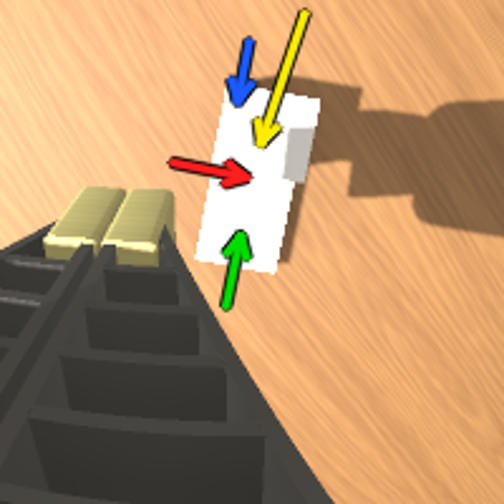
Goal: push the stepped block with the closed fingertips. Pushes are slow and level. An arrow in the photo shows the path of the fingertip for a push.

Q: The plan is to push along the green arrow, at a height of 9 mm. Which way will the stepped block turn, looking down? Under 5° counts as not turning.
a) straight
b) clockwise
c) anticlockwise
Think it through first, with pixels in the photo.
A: The push goes from (226, 306) to (240, 235).
In the photo, it goes mostly up.
The center of mass is at (257, 157).
The push's line passes through the center of mass.
Pushing up, through the center of mass, slides it with almost no turn.
Answer: a
